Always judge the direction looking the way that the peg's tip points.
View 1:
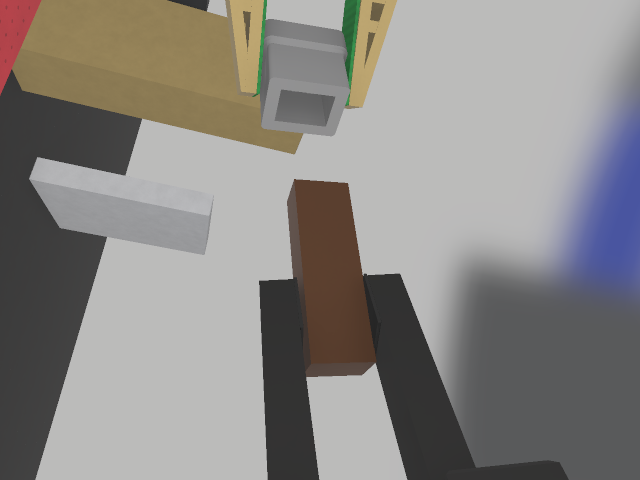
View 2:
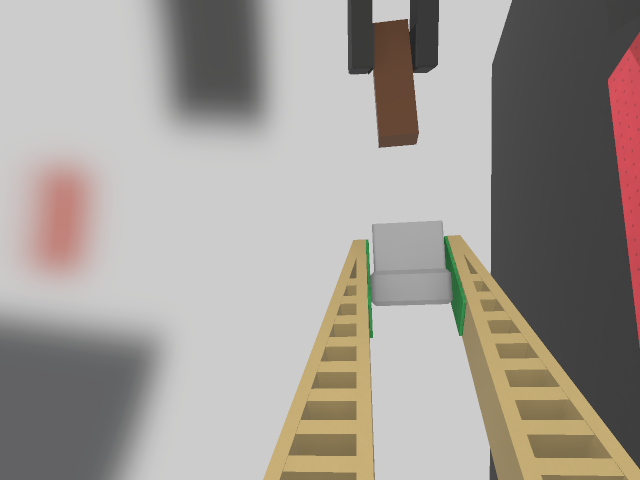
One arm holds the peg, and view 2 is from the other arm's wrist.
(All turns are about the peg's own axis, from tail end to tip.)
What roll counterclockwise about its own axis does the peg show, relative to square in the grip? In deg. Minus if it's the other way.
-9
